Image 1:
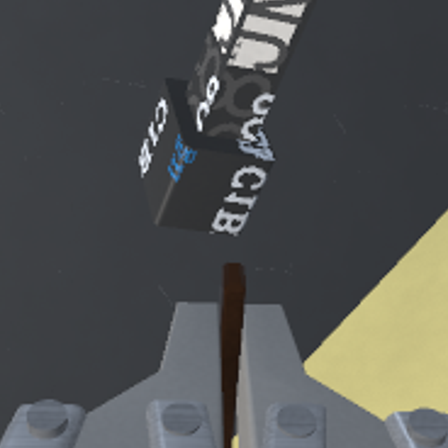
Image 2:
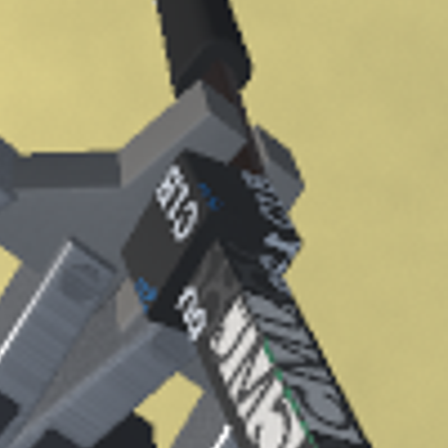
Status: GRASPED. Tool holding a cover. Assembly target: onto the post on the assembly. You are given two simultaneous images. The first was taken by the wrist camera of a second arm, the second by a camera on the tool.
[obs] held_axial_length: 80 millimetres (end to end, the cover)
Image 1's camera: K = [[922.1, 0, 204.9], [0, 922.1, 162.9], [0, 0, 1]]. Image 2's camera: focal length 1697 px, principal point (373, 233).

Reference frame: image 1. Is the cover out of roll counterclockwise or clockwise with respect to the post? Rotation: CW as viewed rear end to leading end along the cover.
Counterclockwise

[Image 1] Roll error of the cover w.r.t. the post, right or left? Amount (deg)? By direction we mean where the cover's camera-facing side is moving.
12.1 deg right

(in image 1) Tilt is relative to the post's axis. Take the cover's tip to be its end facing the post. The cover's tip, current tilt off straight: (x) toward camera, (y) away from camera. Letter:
y

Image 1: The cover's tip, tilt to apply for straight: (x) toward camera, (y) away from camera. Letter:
x

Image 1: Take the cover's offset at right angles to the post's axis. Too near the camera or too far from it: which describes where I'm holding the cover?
Too near the camera.

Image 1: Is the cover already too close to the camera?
Yes

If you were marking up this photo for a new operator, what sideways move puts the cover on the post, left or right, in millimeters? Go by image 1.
Right, 6.4 mm

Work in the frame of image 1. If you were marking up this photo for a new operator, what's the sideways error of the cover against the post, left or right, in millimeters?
Left, 6.4 mm

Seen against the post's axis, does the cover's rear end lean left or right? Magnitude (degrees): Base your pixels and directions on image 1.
16.5 deg right

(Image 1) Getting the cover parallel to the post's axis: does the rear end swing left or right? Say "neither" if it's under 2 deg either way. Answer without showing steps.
Left
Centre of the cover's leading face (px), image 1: (186, 194)
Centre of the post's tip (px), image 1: (234, 272)
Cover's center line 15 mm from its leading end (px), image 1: (229, 91)
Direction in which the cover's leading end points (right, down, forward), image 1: [-0.33, 0.78, 0.54]
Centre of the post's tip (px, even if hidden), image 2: (245, 196)
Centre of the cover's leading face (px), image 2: (195, 216)
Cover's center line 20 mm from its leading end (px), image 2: (249, 332)
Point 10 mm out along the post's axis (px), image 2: (254, 228)
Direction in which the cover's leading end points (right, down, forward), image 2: [-0.33, -0.54, 0.78]
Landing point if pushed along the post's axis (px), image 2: (187, 174)
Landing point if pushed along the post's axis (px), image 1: (183, 281)
